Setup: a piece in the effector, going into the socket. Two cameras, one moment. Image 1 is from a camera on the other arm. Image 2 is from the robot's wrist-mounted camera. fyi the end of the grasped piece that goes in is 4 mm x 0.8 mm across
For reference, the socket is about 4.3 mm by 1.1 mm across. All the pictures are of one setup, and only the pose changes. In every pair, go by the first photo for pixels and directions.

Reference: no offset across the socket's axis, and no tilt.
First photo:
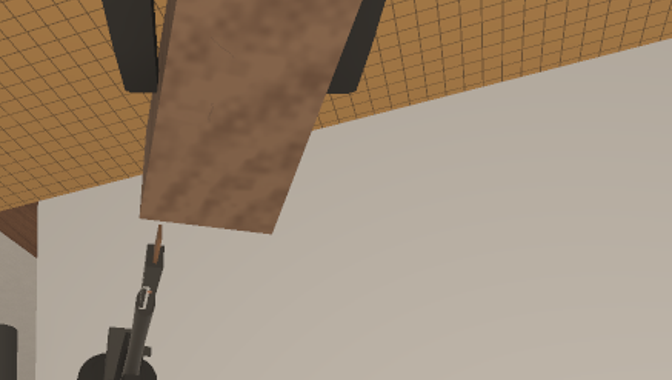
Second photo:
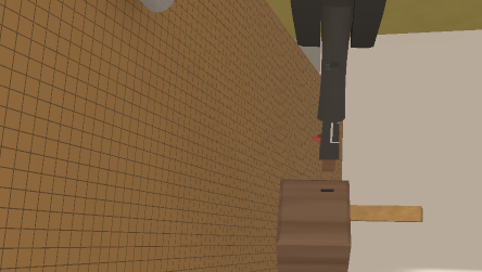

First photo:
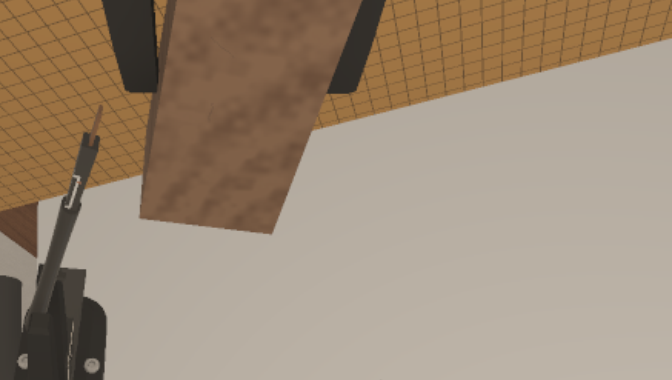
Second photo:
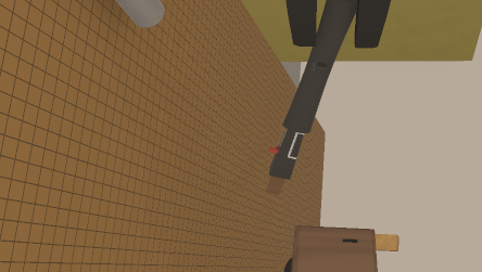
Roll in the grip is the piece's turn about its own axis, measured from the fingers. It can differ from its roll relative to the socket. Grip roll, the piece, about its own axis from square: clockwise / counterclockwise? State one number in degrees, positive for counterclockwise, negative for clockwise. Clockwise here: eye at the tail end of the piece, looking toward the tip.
3

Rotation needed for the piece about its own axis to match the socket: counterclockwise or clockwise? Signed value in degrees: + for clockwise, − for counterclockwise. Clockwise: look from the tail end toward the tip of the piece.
1
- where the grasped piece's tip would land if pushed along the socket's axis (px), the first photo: (101, 105)

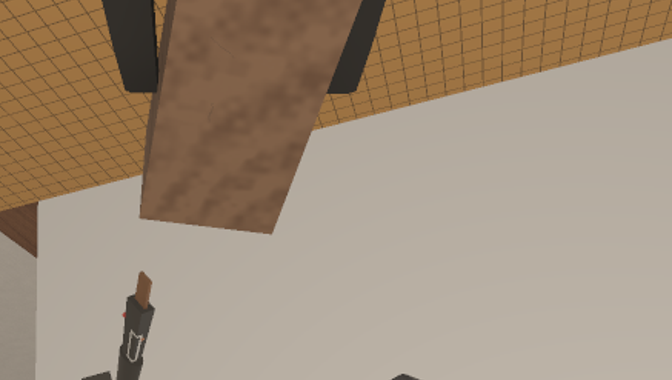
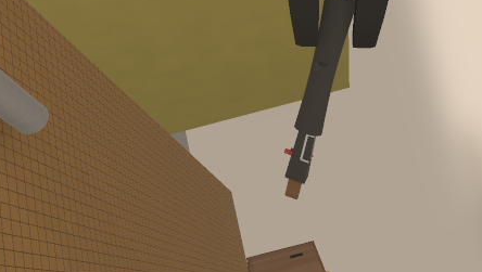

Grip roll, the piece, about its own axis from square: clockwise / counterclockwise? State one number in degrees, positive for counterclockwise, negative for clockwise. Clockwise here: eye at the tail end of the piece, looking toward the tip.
-16

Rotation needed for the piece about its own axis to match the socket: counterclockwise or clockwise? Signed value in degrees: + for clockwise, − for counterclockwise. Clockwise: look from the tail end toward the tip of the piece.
-35
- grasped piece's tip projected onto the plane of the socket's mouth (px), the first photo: (162, 192)

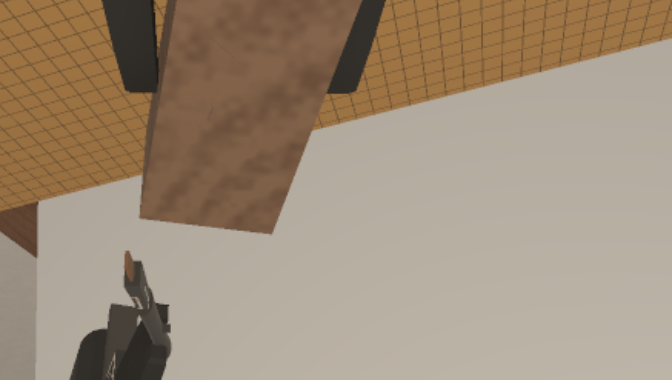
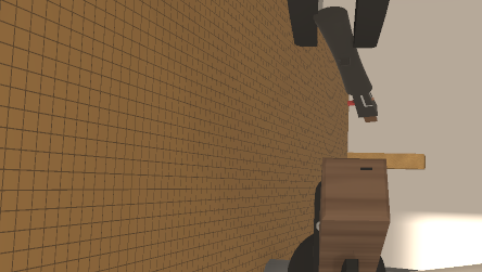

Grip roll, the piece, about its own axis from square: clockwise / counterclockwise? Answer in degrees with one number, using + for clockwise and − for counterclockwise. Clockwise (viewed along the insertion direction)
-2

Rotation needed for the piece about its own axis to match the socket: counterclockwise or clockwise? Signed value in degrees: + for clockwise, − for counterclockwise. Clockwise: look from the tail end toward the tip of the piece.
0
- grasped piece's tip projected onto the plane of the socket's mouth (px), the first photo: (137, 192)

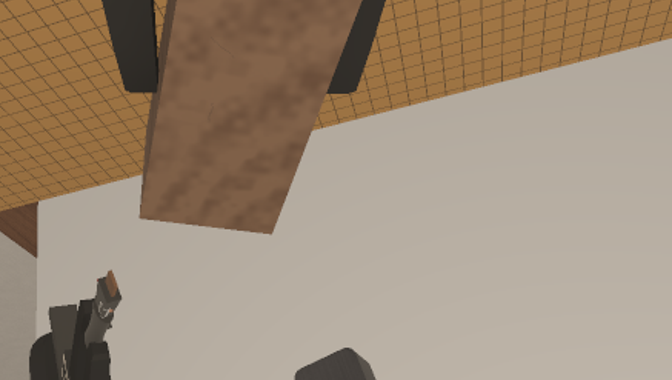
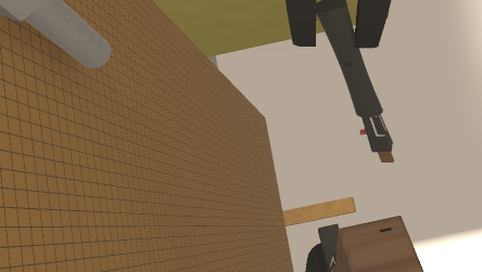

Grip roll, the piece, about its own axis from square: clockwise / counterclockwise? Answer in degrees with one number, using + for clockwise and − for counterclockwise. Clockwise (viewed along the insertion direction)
11

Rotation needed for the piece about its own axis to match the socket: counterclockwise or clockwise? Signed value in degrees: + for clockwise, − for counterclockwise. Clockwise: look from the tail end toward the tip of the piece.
-26
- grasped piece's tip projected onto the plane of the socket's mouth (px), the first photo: (125, 191)
